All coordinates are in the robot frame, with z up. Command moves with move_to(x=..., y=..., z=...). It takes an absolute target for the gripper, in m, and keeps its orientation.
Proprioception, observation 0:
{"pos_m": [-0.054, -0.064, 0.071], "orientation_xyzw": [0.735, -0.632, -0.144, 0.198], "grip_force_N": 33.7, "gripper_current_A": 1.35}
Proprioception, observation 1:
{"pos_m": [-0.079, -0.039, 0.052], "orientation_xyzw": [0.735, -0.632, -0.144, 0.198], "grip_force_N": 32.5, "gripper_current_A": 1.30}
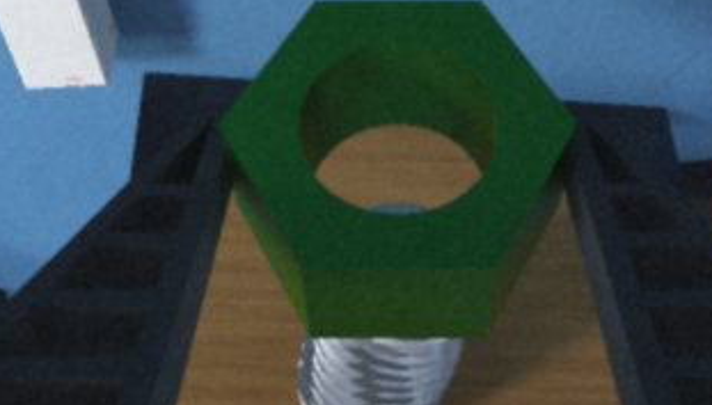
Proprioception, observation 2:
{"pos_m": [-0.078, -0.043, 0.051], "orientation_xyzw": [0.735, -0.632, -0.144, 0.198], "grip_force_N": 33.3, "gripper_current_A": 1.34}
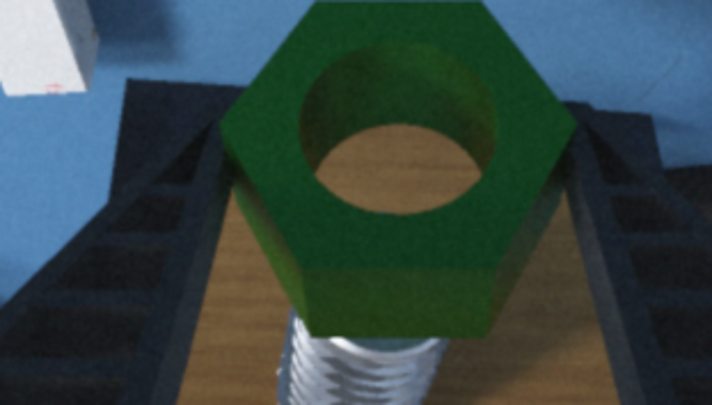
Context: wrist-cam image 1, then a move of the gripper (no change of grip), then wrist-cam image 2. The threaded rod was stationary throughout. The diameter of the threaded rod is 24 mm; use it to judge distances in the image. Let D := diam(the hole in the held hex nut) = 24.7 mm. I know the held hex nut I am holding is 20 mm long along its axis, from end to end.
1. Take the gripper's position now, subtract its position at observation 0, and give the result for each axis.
[-0.024, 0.021, -0.020]

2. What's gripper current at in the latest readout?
1.34 A

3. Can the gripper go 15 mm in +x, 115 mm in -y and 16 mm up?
move_to(x=-0.063, y=-0.158, z=0.067)
